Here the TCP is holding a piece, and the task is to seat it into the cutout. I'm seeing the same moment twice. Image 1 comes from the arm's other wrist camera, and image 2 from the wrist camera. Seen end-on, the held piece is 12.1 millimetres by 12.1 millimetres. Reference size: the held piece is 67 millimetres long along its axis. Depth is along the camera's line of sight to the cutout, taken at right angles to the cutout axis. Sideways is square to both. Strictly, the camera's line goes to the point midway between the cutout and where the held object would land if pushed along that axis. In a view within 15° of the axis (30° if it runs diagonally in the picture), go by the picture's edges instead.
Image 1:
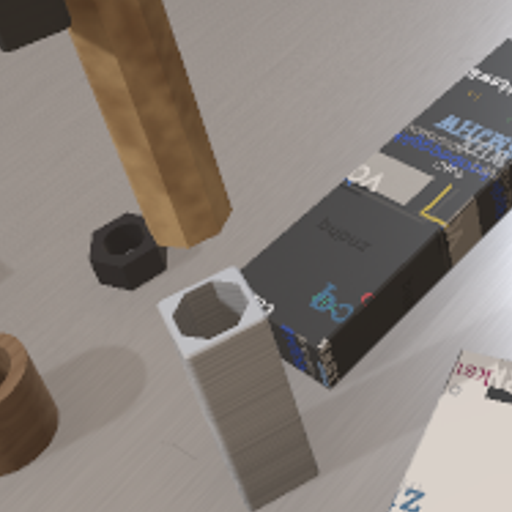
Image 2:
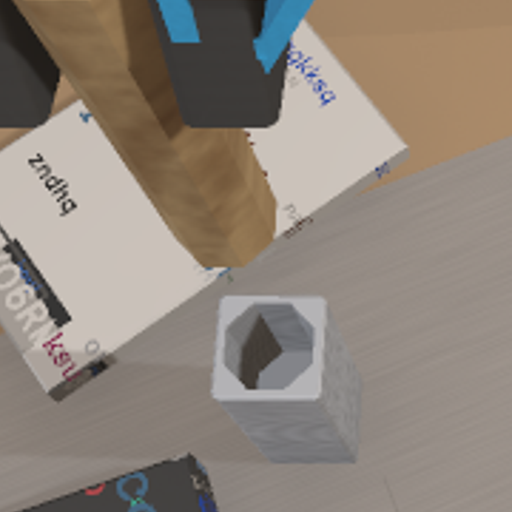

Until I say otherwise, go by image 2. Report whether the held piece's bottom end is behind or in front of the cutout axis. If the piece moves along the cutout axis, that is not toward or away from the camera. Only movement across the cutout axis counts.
behind
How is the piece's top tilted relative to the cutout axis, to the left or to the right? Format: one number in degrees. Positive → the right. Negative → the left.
0.0
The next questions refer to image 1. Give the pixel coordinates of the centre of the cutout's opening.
[210, 309]
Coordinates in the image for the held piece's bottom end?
[190, 217]
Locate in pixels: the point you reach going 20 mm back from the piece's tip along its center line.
[152, 115]
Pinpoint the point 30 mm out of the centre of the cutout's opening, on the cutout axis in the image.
[161, 179]
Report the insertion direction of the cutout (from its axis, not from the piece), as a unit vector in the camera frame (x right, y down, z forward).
[0.15, 0.78, 0.60]
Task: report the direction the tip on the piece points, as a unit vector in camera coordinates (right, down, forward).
[0.15, 0.78, 0.60]
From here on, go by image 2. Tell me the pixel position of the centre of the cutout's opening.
[268, 345]
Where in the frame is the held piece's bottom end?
[227, 220]
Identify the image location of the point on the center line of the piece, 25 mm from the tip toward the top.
[181, 140]
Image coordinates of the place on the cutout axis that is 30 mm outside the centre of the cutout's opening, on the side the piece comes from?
[226, 278]
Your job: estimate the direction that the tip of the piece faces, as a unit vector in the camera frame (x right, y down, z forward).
[0.00, 0.34, 0.94]
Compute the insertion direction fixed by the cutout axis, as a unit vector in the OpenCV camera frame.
[0.00, 0.34, 0.94]
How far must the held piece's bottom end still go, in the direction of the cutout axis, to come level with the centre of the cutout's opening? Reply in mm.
28 mm
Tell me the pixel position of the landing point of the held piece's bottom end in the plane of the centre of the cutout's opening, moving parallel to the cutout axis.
[265, 288]
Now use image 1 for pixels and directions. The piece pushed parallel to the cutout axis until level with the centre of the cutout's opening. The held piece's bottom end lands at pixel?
[234, 337]
